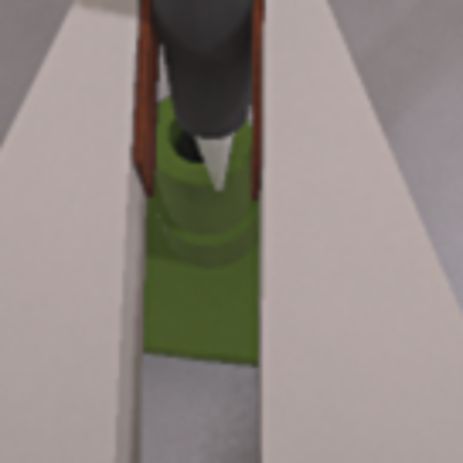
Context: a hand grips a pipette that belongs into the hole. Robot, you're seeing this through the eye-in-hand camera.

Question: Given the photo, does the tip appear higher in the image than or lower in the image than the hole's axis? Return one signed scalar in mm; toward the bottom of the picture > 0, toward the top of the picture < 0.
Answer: 9.8
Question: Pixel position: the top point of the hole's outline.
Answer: (199, 105)
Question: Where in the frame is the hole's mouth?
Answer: (199, 134)
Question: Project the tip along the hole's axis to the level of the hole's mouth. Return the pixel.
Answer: (219, 193)
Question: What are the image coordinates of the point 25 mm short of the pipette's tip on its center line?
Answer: (215, 150)
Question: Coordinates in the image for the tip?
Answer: (218, 186)
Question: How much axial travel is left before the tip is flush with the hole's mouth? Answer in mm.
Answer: Unclear from nearly end-on: roughly 0 to 20 mm. A look from the side would settle it.
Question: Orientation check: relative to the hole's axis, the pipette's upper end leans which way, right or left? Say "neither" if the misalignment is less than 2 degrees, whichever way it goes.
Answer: neither
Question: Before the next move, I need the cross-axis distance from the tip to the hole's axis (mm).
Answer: 10.4
